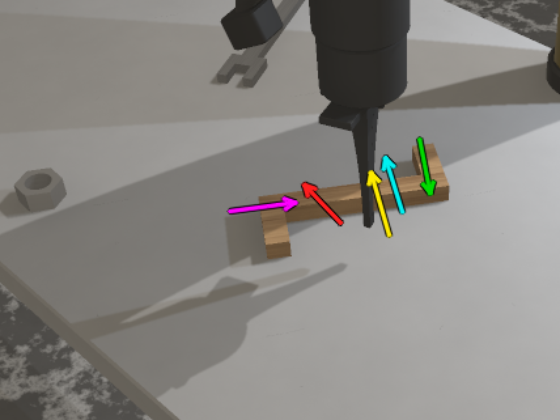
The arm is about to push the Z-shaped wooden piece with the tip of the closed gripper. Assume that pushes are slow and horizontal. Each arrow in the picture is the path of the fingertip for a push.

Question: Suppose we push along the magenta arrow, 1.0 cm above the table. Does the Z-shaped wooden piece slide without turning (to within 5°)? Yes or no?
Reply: Yes
